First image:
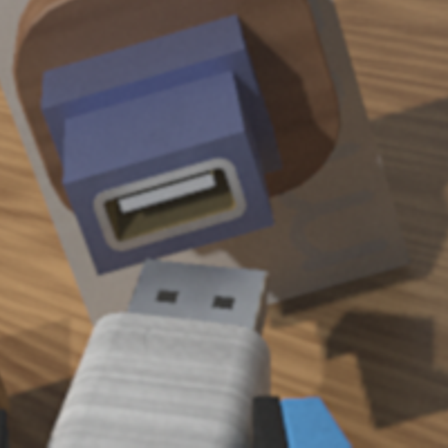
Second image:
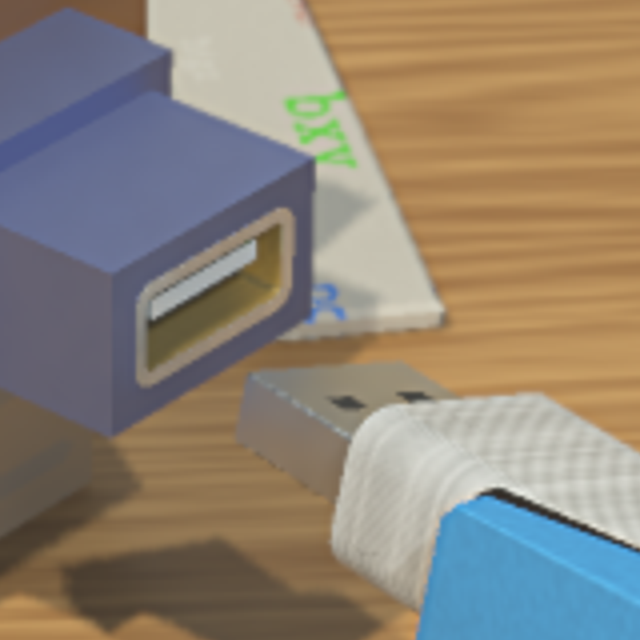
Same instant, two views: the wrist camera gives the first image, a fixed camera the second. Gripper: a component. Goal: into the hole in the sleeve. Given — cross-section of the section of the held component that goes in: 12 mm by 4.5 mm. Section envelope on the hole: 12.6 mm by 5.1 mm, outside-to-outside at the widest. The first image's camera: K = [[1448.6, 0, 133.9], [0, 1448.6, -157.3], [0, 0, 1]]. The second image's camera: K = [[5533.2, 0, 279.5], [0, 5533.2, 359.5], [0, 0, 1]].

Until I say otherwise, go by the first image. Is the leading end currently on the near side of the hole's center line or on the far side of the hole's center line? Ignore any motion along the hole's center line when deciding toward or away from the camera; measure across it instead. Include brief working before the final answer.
The first image: leading end at (206, 283), hole at (169, 204)
The second image: leading end at (317, 399), hole at (214, 296)
Let g be the gap along the axis, d the offset away from the first image's camera, and s the offset to the right in the first image
s ≈ 2.7 mm
In the first image it looks 7.7 mm out along the axis: 0.53 g + 0.85 d - 0.01 s = 7.7
In the second image it looks 8.0 mm out along the axis: 0.83 g + 0.24 d + 0.5 s = 8.0
Solving: g = 6.6 mm, d = 5.0 mm
Answer: Far side
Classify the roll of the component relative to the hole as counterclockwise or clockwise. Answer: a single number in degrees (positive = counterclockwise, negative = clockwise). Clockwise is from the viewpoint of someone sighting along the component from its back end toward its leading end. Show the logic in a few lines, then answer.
Across its leading end, its midline runs from (145, 276) to (268, 289)
Matched to the hole, that would run from (148, 291) to (266, 275)
So it's rolled about 15° clockwise
Answer: -15
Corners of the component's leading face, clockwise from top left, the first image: (144, 257), (268, 269), (268, 309), (146, 296)
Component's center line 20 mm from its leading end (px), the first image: (164, 426)
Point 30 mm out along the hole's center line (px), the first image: (190, 409)
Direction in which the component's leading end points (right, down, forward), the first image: [0.22, -0.32, 0.92]
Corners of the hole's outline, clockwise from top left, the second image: (145, 299), (282, 219), (281, 293), (145, 374)
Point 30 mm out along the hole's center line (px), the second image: (619, 470)
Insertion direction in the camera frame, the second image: [-0.77, -0.34, 0.54]
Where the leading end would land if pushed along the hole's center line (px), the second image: (232, 362)
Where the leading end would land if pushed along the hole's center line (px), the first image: (201, 244)
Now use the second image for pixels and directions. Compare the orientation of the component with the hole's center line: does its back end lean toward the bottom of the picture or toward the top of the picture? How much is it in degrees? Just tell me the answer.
Down, 6 degrees
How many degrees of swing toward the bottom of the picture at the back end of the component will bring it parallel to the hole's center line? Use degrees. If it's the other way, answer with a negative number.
-6
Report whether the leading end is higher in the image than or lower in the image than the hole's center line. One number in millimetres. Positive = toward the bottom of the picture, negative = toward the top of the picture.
+3.2
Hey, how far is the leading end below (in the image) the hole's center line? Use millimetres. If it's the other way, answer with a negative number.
+3.2
